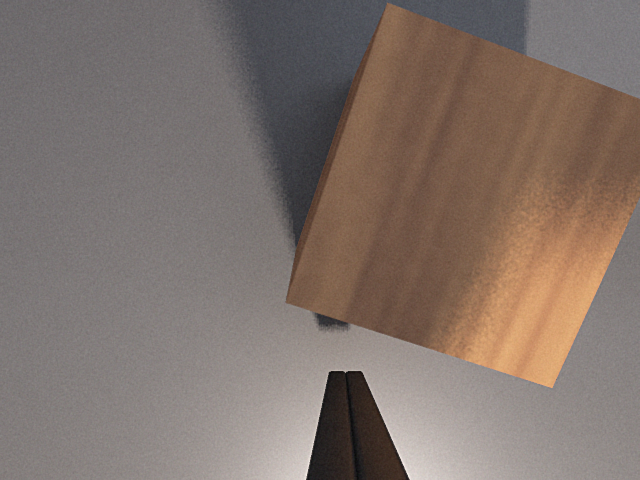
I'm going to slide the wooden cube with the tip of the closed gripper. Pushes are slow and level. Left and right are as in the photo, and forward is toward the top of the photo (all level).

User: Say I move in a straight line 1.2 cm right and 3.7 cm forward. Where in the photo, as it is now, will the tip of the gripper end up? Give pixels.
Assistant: (390, 261)

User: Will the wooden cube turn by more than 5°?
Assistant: No

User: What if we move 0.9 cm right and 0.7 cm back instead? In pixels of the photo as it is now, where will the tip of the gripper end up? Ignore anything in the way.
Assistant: (373, 405)

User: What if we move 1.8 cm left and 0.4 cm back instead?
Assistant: (283, 397)

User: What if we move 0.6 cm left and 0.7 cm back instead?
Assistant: (325, 406)
